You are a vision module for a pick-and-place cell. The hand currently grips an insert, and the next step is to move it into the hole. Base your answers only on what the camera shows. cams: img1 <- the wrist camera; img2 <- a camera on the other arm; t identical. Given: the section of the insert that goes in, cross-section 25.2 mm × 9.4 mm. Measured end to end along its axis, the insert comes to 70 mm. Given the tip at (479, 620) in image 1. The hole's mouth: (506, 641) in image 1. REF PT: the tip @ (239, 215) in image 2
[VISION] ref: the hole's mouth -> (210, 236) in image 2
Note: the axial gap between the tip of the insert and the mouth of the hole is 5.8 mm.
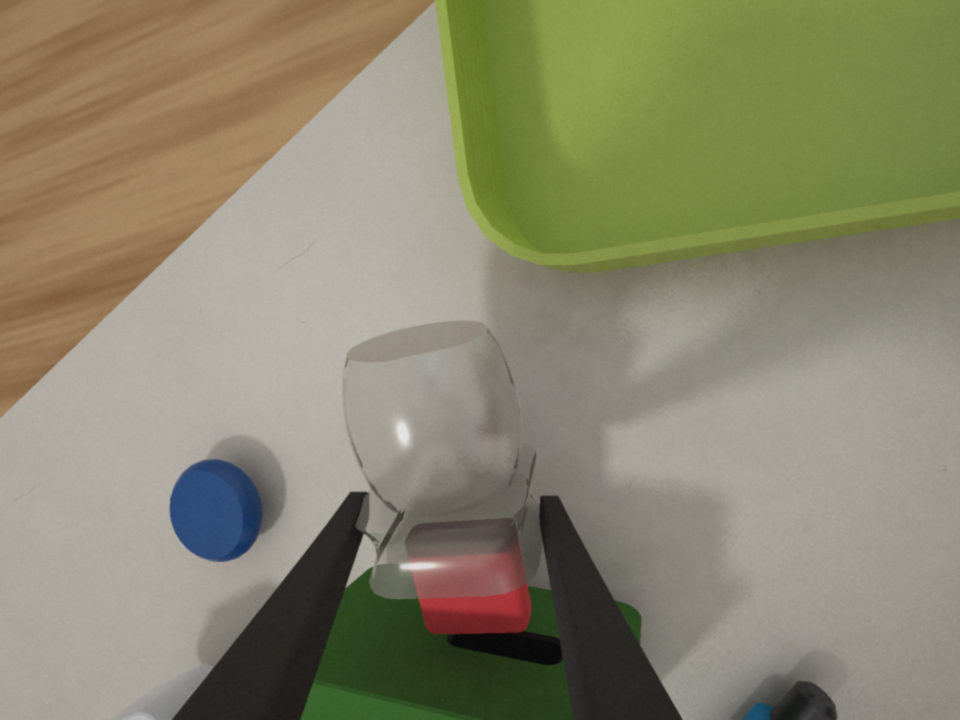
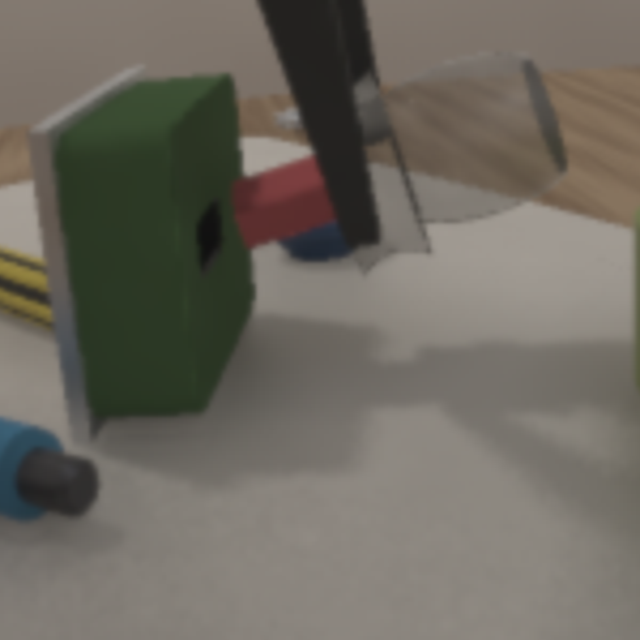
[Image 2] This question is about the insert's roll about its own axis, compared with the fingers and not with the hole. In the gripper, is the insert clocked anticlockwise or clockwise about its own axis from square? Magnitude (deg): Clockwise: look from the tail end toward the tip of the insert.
clockwise, 11 degrees
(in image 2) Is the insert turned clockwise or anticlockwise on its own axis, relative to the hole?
anticlockwise
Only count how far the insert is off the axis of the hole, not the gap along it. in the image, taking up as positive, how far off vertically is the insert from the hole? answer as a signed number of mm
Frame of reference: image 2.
+4.3 mm
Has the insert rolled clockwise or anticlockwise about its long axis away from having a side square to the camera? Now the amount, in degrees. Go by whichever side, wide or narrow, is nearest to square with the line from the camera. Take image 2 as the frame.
anticlockwise, 18 degrees
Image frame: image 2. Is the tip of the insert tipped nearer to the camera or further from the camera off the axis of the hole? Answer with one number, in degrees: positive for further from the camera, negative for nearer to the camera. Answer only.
-5
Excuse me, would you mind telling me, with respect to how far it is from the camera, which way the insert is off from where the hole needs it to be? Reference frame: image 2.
Too far from the camera
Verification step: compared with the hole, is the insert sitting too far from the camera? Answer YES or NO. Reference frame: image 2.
YES
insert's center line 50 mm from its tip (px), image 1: (436, 429)
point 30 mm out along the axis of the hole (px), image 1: (509, 521)
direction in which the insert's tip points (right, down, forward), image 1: [0.19, 0.94, 0.28]
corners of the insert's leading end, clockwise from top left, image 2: (232, 180), (245, 216), (248, 251), (234, 214)
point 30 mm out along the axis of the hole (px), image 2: (348, 228)
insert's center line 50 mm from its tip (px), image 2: (457, 142)
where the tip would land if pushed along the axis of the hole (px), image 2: (213, 216)
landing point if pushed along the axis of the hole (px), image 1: (478, 643)
